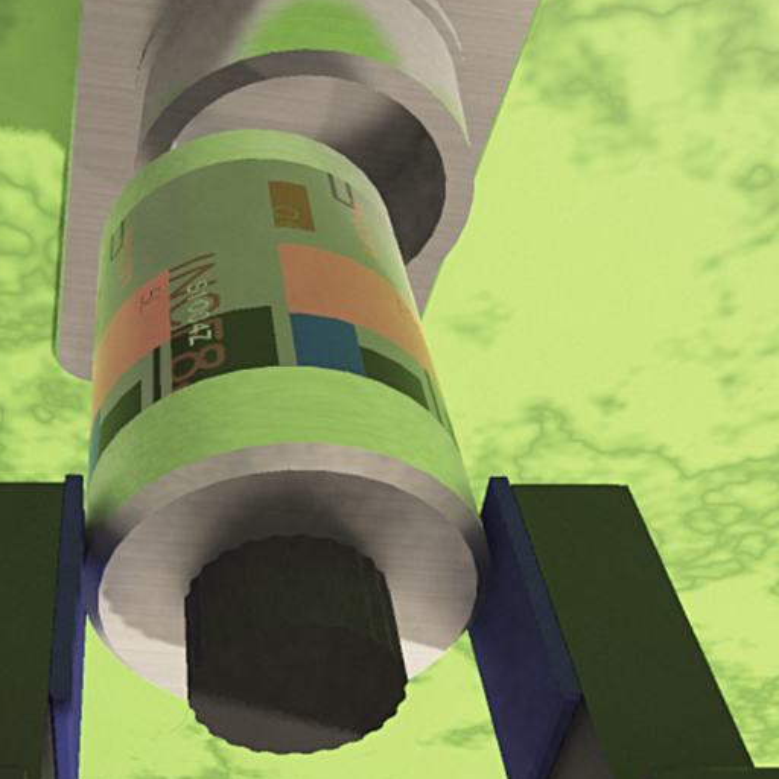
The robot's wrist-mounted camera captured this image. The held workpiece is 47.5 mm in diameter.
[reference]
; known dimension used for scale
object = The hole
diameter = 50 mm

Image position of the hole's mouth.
(300, 198)

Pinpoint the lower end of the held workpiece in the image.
(244, 252)

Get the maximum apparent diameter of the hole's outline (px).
287

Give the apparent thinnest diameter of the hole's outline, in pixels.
226

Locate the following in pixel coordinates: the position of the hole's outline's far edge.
(298, 303)

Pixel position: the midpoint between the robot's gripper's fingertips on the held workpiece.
(279, 536)

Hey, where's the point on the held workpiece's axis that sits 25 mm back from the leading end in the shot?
(256, 348)

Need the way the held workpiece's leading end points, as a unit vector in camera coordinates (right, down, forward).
[0.00, -0.61, 0.79]

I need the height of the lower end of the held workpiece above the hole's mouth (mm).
17.7

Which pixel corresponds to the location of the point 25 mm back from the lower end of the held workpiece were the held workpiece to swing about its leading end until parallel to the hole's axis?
(241, 360)

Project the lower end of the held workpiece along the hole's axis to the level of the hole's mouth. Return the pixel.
(246, 187)

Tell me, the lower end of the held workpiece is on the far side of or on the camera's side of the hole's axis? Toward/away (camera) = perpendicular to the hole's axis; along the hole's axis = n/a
Camera's side

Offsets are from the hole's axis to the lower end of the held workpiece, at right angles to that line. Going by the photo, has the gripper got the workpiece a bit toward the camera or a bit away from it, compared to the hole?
A bit toward the camera, 2.7 mm.

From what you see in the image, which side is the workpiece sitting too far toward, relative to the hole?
The left

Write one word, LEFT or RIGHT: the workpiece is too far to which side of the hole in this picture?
LEFT

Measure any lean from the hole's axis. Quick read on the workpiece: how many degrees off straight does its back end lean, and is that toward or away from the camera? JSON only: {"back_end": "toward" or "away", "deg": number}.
{"back_end": "toward", "deg": 6}

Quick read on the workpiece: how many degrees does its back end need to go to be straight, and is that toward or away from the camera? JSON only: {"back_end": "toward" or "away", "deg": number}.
{"back_end": "away", "deg": 6}

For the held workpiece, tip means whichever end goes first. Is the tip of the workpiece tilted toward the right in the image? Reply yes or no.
no

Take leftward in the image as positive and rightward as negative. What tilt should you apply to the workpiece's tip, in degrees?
-5°

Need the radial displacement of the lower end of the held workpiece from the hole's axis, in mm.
9.8
